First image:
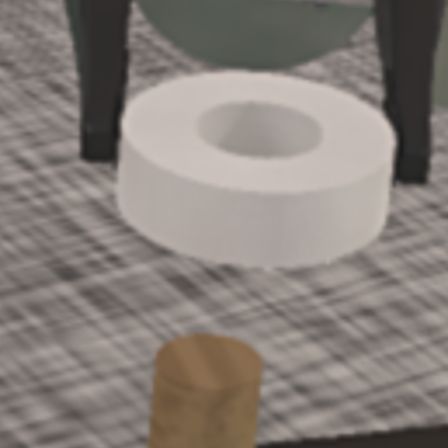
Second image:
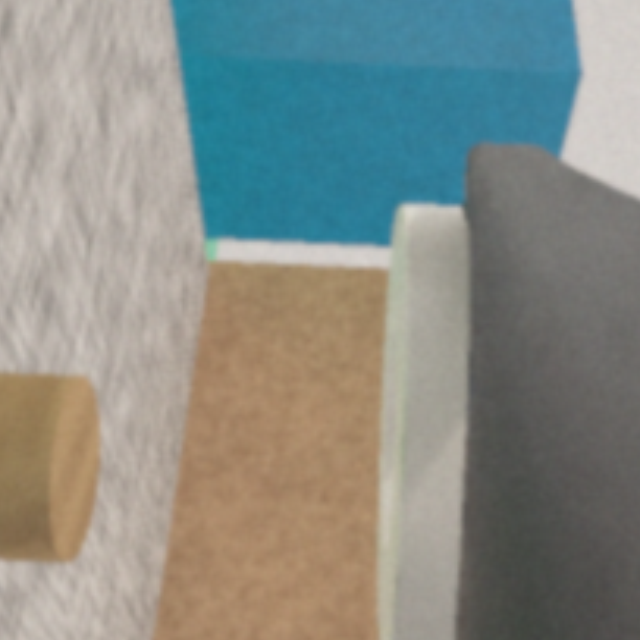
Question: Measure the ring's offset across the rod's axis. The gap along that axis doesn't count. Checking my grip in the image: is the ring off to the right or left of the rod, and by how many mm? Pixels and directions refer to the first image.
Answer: Right, 5.9 mm

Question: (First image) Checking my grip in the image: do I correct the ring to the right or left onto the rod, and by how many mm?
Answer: Left, 5.9 mm

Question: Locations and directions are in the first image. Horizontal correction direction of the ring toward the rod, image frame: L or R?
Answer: L
